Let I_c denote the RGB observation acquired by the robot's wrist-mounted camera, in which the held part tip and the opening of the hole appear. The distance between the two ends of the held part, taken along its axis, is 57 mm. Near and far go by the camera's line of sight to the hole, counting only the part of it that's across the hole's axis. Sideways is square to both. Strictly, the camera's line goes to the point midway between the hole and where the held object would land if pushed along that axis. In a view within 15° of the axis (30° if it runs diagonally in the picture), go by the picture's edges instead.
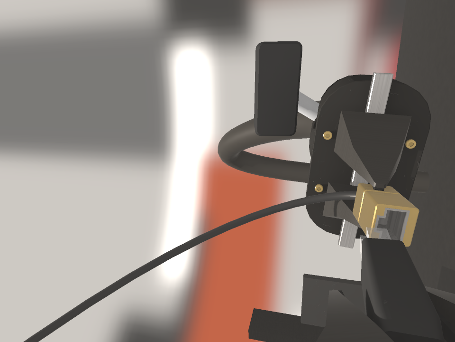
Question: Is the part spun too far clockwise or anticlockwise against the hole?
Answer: anticlockwise
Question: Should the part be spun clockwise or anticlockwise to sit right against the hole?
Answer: clockwise
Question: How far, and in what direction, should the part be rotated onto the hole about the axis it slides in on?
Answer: 8 degrees clockwise
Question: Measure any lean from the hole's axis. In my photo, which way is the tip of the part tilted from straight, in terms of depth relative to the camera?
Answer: Away from the camera
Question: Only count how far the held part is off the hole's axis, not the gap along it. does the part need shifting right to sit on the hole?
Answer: yes
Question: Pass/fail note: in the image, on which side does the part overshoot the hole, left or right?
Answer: Left
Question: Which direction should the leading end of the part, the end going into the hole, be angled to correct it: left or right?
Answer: left
